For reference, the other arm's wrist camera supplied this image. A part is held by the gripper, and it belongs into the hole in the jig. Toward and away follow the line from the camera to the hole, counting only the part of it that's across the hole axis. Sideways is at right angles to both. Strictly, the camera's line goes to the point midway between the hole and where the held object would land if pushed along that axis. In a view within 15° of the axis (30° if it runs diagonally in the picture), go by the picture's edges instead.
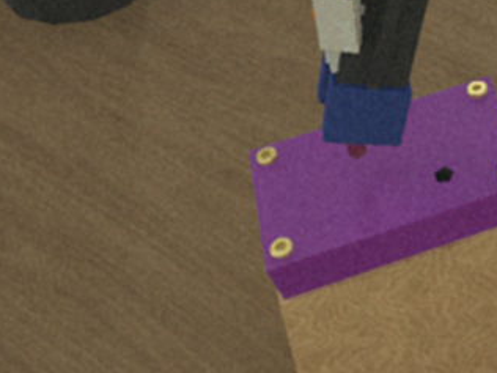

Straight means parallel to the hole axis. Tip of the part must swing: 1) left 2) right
2
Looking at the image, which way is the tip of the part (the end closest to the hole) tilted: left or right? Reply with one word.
left
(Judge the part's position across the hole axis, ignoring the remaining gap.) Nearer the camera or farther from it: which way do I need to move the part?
Nearer the camera.
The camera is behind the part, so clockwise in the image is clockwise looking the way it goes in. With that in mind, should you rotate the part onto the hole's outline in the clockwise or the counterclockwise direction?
Rotate it in the counterclockwise direction.
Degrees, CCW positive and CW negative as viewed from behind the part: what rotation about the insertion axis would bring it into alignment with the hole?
21°
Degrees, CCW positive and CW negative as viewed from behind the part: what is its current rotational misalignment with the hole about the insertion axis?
-21°
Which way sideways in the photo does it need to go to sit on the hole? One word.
right
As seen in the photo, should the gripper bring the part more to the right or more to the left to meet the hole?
It should bring it more to the right.
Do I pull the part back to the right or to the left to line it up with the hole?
right
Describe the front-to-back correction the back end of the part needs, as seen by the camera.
Leaning away from the camera
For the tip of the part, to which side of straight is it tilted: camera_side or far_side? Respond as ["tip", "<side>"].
["tip", "far_side"]
